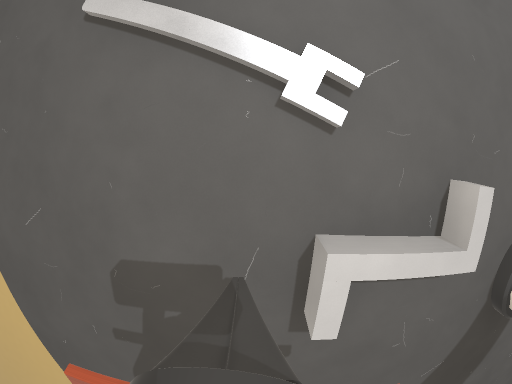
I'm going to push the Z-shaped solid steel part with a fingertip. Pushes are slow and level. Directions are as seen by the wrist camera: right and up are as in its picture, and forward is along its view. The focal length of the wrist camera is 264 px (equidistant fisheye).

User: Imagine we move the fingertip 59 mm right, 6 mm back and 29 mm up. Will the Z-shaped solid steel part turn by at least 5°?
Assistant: Yes

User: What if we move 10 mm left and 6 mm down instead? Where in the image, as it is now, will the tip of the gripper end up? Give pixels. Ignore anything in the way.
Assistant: (221, 295)

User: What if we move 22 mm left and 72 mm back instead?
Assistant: (156, 355)
